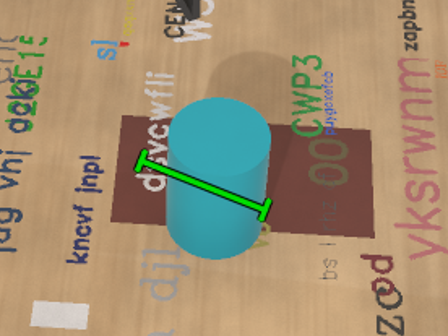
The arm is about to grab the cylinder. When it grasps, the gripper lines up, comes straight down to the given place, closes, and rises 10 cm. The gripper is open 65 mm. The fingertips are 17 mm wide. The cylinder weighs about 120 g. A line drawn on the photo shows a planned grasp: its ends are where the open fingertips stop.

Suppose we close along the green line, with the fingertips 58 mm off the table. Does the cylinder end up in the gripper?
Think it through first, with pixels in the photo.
Open fingertips: (141, 160) and (265, 210)
Way in: clear.
The fingers overlap it by 9 mm from their tips.
They meet a corner or a slope.
That's too steep for friction to hold.
Answer: No.
